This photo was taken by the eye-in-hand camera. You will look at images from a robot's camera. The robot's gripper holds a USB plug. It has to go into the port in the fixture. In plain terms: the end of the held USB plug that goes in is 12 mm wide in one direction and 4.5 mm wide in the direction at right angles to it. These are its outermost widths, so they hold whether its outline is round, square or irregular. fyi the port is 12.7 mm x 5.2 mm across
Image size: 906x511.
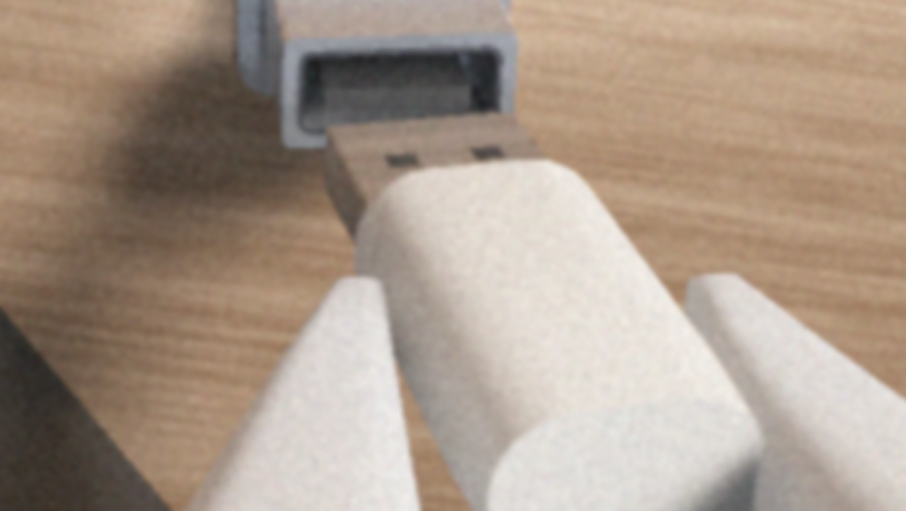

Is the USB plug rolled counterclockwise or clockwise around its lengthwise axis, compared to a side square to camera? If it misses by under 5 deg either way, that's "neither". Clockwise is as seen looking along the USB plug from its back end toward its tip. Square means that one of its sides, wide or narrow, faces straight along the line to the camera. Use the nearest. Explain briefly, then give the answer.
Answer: Across its tip, its midline runs from (324, 159) to (512, 143)
Square to the camera, that would run from (336, 201) to (502, 99)
So it's rolled about 30° clockwise
So: clockwise

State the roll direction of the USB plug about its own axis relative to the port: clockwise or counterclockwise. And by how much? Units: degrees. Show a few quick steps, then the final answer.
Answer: Across its tip, its midline runs from (324, 159) to (512, 143)
Matched to the port, that would run from (324, 159) to (512, 143)
So it's rolled about 0°
So: 0 deg

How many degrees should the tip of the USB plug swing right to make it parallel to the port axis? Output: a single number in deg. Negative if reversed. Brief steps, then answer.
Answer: Tip at (418, 151)
30 mm back along its center line: (572, 399)
If it were straight, that would be at (505, 407)
The difference has a component of 65.6 px right
At about 19.92 px/mm, that's 65.6 / 19.92 = 3.3 mm
Its back end leans asin(3.3 / 30) = 6° that way, so its tip points left
So: 6
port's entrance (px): (400, 90)
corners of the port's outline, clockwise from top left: (303, 56), (498, 50), (494, 122), (303, 129)
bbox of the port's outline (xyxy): [303, 50, 498, 129]
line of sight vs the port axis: 26 deg
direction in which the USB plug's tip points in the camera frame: [-0.18, -0.45, 0.87]
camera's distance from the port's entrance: 15.1 cm
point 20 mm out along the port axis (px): (448, 231)
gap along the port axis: 9.0 mm
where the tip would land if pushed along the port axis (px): (398, 91)
